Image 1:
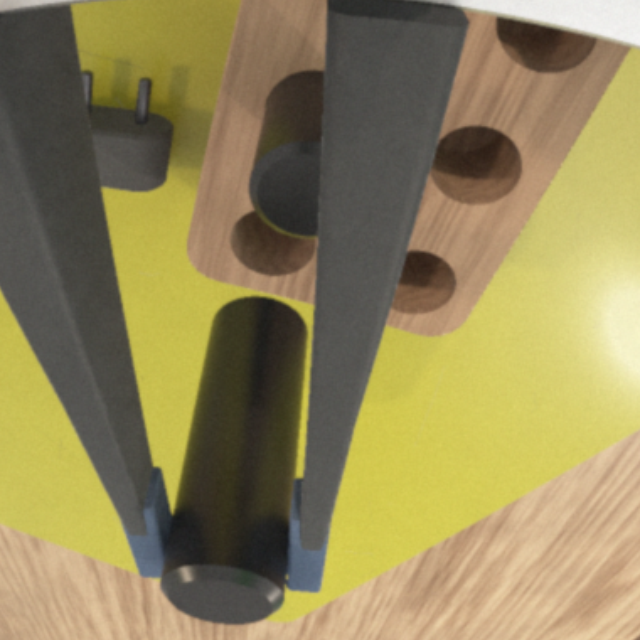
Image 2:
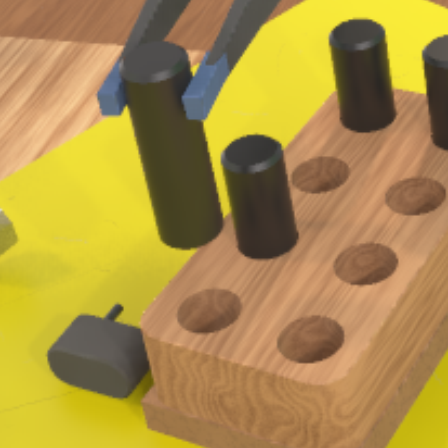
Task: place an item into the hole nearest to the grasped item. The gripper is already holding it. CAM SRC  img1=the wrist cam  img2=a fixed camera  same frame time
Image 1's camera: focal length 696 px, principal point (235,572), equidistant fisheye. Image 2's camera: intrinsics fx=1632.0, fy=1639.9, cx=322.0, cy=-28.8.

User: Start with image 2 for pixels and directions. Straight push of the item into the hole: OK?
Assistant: Yes. It's lined up and straight, so push it straight in.
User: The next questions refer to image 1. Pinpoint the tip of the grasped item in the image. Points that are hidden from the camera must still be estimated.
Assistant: (260,327)
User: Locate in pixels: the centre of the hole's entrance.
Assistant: (272,242)
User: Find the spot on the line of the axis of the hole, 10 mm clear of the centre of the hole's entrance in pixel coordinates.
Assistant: (269,262)
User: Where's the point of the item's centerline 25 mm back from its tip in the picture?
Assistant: (249,399)
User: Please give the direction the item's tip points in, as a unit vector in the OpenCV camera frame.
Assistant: [0.12, -0.89, 0.45]
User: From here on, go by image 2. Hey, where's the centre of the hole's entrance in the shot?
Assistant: (209,310)
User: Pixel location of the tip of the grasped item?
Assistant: (192,231)
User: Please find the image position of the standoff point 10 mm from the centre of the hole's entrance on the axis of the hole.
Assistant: (204,290)
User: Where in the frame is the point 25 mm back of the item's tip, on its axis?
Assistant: (179,177)
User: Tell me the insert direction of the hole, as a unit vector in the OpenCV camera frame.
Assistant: [0.13, 0.86, 0.49]
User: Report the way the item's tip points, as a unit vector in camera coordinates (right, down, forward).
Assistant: [0.14, 0.85, 0.51]
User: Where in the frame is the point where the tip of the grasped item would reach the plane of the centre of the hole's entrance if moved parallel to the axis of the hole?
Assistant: (209,310)
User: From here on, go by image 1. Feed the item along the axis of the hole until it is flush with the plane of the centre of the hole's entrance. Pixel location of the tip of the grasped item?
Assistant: (272,242)
